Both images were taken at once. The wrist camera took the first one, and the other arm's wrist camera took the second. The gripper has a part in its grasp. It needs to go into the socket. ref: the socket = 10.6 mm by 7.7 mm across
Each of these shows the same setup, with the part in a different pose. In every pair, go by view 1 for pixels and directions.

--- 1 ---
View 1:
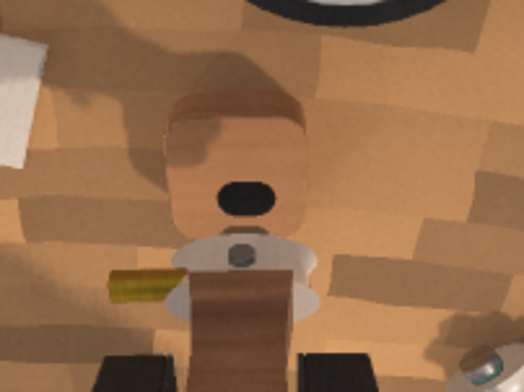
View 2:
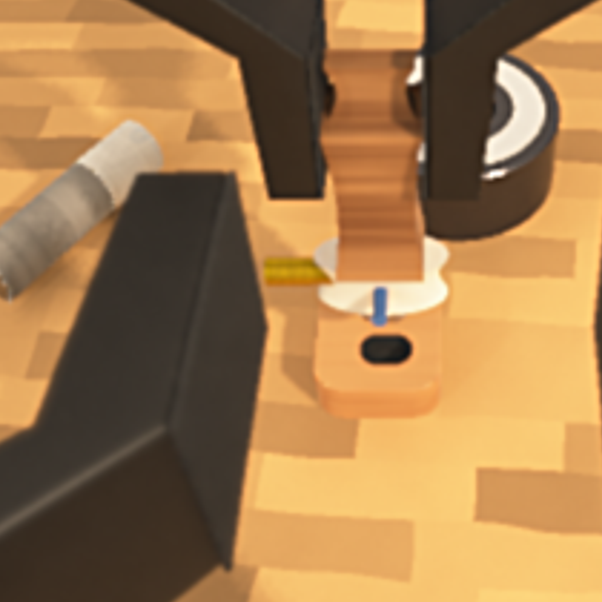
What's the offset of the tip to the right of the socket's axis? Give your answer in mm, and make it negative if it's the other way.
0
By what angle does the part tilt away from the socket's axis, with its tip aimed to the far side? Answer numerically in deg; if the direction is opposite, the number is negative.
0
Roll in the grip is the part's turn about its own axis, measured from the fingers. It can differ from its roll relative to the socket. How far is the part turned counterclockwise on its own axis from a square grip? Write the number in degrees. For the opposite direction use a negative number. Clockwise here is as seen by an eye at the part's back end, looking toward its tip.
0
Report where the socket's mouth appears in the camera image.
(246, 199)
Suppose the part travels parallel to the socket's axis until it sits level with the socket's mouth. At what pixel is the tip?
(246, 199)
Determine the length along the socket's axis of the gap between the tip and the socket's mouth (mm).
12

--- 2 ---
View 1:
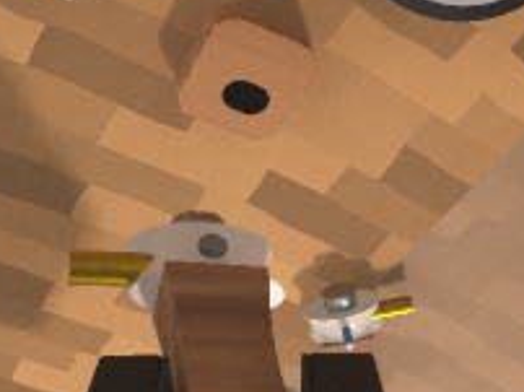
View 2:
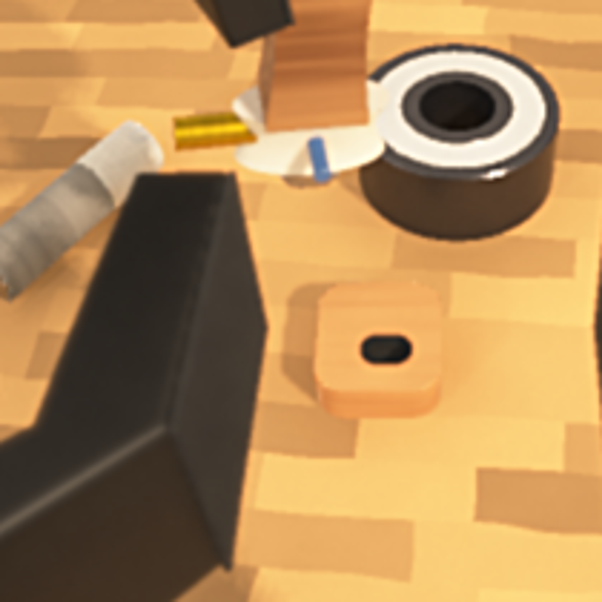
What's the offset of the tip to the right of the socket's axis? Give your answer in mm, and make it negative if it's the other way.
-10
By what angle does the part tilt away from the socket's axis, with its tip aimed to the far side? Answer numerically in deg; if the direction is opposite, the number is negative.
-4
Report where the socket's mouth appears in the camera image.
(245, 97)
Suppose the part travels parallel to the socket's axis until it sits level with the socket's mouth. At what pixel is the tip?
(197, 88)
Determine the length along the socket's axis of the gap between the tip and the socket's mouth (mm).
50

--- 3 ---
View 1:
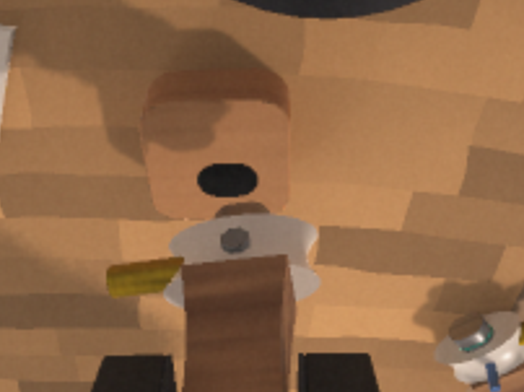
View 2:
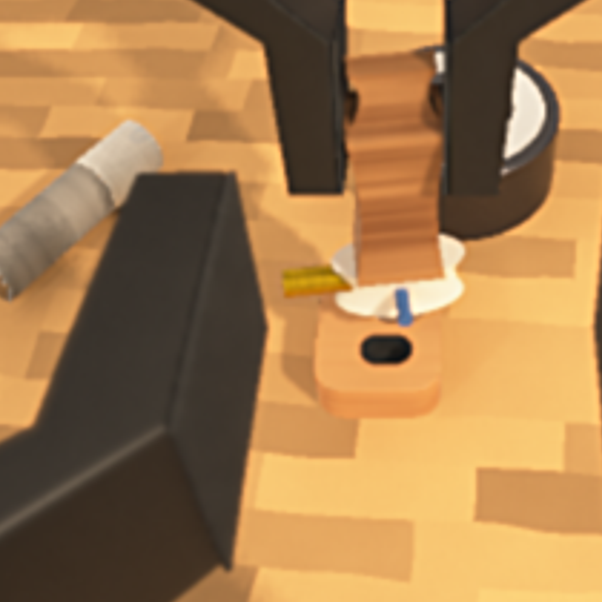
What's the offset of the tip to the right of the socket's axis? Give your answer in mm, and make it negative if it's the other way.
3
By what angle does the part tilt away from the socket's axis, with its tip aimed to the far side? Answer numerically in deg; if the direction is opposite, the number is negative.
0
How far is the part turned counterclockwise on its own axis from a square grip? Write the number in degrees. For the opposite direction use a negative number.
7
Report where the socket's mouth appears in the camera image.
(227, 180)
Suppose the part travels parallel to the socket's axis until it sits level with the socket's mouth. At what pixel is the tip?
(244, 174)
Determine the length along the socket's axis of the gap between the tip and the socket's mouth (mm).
11

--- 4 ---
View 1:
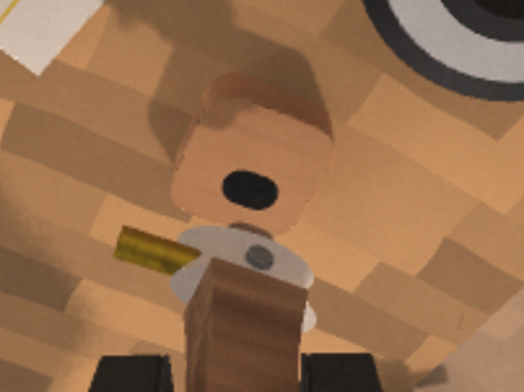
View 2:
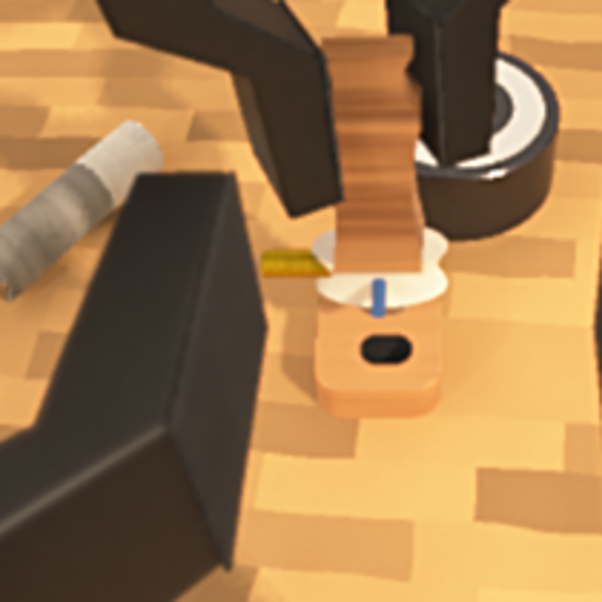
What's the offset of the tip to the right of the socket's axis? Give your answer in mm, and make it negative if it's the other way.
0
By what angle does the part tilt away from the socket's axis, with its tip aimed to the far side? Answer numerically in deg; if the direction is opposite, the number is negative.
0
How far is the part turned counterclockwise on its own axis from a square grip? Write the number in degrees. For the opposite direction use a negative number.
-25
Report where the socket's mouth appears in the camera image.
(250, 190)
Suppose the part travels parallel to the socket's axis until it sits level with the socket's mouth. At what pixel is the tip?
(249, 190)
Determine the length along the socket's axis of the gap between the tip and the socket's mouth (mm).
15
